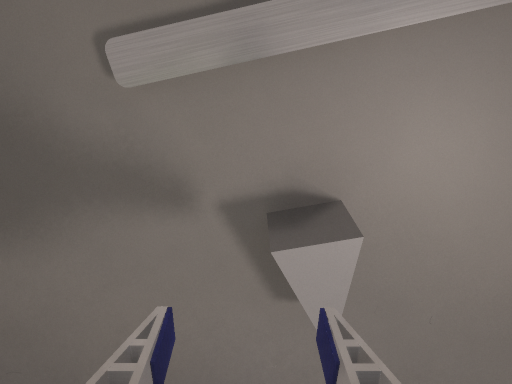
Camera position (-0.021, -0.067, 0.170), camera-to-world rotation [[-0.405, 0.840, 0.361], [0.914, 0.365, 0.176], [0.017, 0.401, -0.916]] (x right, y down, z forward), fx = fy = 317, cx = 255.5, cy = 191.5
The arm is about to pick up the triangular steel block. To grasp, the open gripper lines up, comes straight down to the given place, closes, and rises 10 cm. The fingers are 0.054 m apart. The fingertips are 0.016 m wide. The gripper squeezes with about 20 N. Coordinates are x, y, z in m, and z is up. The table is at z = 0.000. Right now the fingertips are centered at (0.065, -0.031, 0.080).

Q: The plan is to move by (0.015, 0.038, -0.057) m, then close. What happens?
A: It's held firmly, and lifts cleanly.
